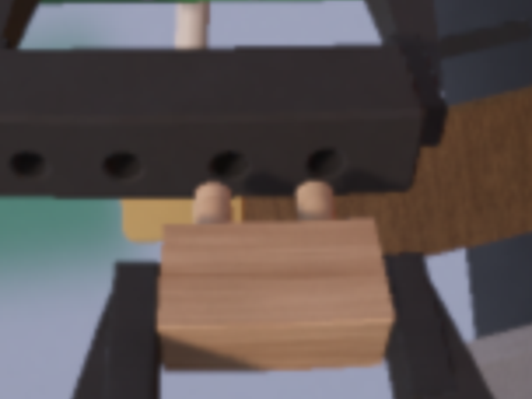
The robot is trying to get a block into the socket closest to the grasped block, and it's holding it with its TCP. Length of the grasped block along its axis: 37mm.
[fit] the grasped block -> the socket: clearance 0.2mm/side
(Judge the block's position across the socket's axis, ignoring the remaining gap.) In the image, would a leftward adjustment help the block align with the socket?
No
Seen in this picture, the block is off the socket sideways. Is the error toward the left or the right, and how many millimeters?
Toward the left, 3.4 mm
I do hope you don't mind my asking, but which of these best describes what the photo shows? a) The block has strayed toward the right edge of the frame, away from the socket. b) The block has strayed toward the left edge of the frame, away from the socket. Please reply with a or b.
b
